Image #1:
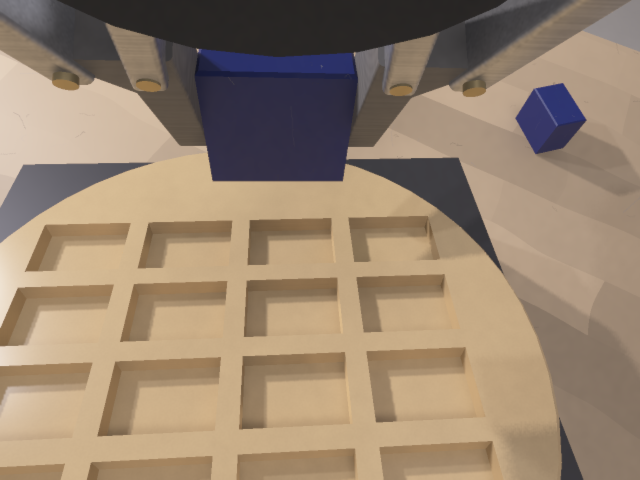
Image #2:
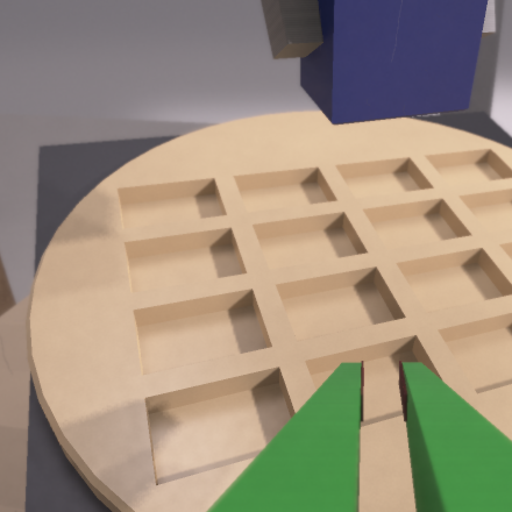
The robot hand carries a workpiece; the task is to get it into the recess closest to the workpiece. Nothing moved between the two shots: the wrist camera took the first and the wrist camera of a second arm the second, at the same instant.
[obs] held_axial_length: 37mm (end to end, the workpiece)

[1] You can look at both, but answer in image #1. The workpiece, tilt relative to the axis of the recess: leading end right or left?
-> Left
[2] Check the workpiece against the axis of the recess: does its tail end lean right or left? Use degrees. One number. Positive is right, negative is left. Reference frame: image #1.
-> 2
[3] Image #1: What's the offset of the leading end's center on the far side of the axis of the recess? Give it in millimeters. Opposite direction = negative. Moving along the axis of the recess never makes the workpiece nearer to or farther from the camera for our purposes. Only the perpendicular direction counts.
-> 4.2
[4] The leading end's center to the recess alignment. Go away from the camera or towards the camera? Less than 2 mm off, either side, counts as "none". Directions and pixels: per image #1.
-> Towards
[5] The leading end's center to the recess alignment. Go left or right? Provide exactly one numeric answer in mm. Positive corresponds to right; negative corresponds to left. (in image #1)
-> 3.3
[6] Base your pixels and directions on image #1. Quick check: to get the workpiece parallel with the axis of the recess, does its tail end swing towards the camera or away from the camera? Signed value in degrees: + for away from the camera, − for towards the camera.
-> 5
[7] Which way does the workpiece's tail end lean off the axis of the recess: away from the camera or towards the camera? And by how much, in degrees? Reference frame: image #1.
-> Towards, 5°
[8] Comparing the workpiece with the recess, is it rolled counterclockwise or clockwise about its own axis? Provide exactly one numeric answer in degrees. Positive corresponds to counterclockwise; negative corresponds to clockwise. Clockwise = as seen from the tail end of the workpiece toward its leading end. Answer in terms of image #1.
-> 0
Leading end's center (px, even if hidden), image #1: (278, 152)
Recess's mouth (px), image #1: (293, 305)
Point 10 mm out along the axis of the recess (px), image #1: (292, 292)
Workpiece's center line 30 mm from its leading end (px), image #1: (277, 68)
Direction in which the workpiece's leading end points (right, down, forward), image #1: [-0.06, 0.59, 0.81]
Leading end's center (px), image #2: (382, 100)
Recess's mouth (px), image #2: (340, 300)
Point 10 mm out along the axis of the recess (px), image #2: (342, 281)
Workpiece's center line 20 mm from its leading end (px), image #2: (388, 22)
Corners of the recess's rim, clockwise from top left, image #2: (275, 284), (376, 266), (406, 317), (297, 341)
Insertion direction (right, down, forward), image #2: [-0.12, 0.73, 0.67]
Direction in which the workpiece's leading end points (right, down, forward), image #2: [-0.06, 0.78, 0.62]
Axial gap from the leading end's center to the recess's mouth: 81.3 mm
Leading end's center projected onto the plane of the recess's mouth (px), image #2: (352, 307)
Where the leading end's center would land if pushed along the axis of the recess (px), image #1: (285, 298)
